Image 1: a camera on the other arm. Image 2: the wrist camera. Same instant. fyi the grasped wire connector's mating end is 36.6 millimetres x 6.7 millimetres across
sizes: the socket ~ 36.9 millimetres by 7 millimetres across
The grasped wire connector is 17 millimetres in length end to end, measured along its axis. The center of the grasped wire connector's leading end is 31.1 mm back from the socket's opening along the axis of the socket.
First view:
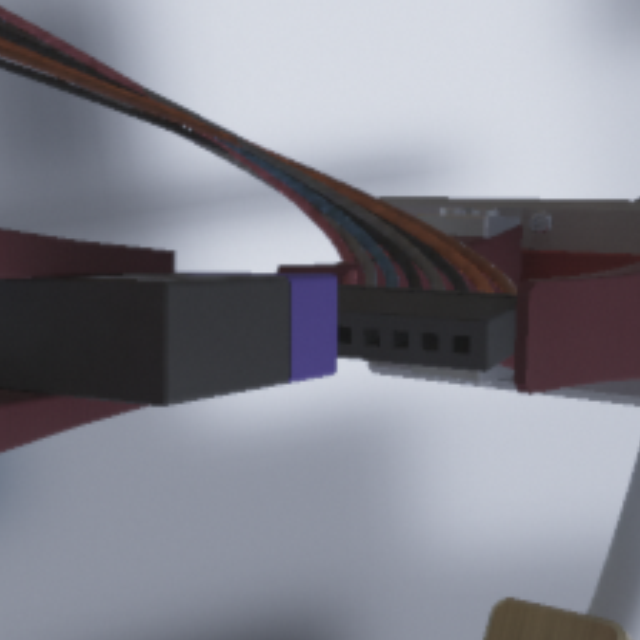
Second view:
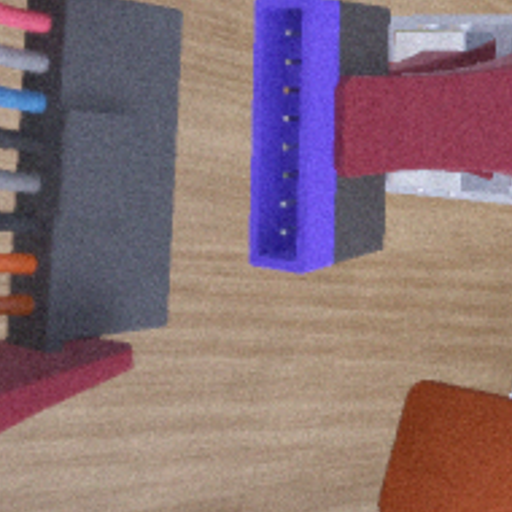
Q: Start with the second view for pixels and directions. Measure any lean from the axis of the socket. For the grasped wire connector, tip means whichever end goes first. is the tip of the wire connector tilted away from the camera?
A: no
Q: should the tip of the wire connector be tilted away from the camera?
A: yes
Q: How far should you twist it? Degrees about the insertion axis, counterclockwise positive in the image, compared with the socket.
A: -2.3
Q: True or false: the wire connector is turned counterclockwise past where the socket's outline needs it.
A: True
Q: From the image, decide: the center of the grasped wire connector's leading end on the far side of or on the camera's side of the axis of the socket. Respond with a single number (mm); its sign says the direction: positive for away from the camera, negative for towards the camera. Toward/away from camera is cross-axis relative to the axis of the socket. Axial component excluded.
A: -3.8
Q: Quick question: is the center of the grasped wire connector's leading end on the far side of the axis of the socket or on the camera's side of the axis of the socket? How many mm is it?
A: 3.8 mm to the camera's side
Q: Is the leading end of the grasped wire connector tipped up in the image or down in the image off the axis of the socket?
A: down
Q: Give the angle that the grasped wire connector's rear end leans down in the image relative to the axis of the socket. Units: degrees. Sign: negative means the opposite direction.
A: -5.4
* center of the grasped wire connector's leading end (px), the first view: (357, 336)
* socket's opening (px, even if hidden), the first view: (183, 317)
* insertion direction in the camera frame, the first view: [-0.53, 0.00, -0.85]
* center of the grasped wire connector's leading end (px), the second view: (157, 165)
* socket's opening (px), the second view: (279, 133)
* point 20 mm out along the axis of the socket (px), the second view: (191, 139)
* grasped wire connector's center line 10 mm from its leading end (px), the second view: (88, 163)
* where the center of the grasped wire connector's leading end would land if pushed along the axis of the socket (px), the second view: (302, 150)
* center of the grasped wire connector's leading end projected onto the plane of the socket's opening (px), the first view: (199, 356)
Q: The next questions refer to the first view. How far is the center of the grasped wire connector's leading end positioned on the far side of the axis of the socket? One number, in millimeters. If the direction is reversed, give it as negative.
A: -1.7
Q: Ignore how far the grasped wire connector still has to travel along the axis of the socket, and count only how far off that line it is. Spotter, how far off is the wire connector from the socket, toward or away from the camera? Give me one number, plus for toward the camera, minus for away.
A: +1.7 mm
